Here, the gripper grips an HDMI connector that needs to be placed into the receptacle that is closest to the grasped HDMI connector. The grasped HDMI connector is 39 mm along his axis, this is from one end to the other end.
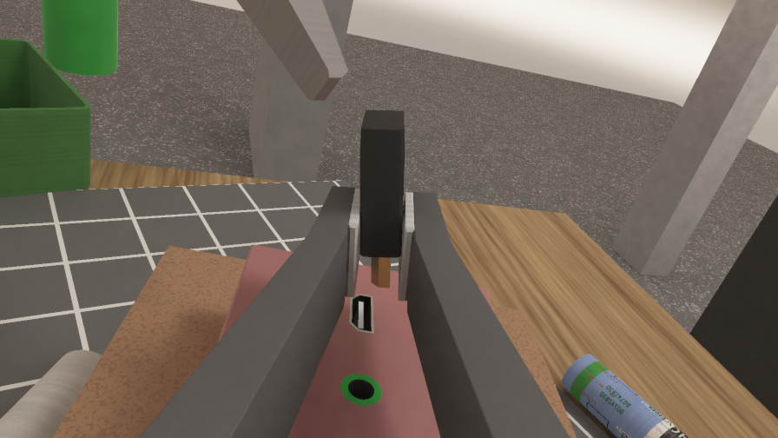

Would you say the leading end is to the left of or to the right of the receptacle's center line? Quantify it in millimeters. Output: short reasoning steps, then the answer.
Leading end at [381, 273], receptacle at [361, 312]
Gap along the axis ≈ 14.7 mm
Pushed straight in, it lands at [367, 319]
Its miss has a component of 8.0 px to the right
Scale that way ≈ 3.83 px/mm
Offset = 8.0 / 3.83 = 2.1 mm
=> right, 2.1 mm

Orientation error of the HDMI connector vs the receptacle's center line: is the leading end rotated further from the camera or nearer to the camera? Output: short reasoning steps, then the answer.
If it were straight, the HDMI connector would be seen about 58° from end-on
It's seen about 60° from end-on
Its top leans 60 - 58 = 2° further from the camera, so its leading end points nearer to the camera
=> nearer

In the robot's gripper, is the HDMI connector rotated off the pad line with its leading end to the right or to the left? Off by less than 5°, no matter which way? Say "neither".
neither

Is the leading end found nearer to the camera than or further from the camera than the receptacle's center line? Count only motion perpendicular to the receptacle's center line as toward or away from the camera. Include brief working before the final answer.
Leading end at [381, 273], receptacle at [361, 312]
Gap along the axis ≈ 14.7 mm
Pushed straight in, it lands at [367, 319]
Its miss has a component of 5.7 px nearer to the camera
Scale that way ≈ 2.34 px/mm
Offset = 5.7 / 2.34 = 2.4 mm
=> nearer

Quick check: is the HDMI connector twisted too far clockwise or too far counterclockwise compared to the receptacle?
clockwise

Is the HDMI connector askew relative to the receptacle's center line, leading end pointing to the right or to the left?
right

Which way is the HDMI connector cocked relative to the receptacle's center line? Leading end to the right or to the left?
right
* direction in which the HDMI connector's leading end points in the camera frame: [-0.02, 0.91, 0.41]
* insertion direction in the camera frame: [-0.24, 0.86, 0.45]
